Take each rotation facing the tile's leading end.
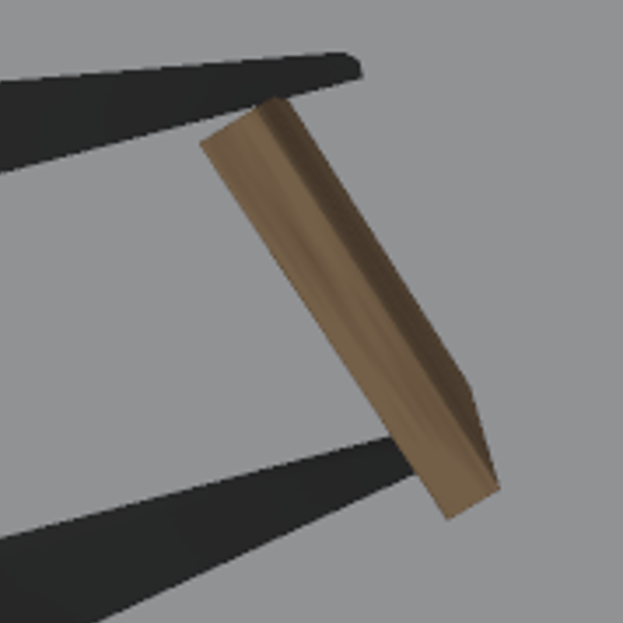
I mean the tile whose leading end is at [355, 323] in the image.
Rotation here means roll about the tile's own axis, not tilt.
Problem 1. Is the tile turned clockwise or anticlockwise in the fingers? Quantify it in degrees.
17° anticlockwise
